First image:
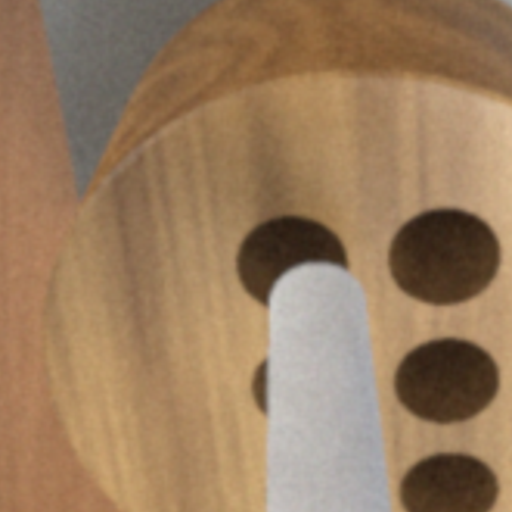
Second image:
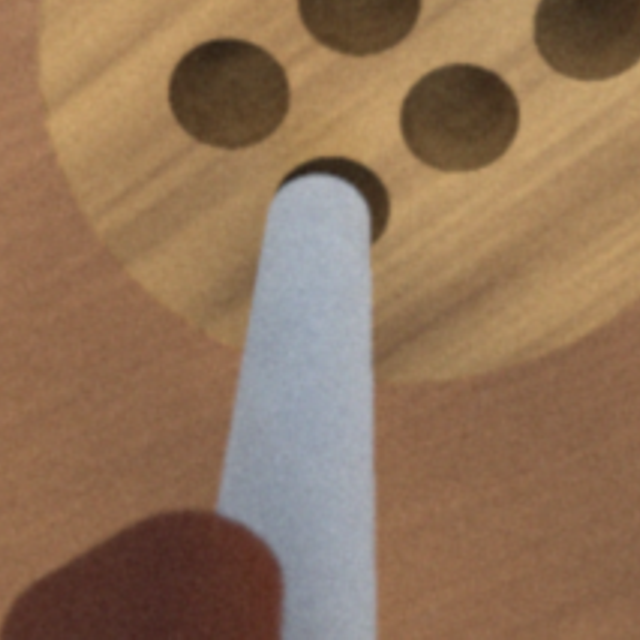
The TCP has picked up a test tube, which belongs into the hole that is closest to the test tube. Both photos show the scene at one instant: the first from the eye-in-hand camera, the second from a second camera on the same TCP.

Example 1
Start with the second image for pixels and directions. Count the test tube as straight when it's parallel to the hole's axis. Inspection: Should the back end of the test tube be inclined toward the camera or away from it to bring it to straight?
The back end should be inclined 3° away from the camera.

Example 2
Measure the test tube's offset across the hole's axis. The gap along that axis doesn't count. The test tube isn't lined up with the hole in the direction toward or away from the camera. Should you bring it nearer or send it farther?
Farther

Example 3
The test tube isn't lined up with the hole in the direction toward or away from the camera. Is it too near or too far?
Too near

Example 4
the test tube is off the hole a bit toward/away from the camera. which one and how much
toward, 3.6 mm

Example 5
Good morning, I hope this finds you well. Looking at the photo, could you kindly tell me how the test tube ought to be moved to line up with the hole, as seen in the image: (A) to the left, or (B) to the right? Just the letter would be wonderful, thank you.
B
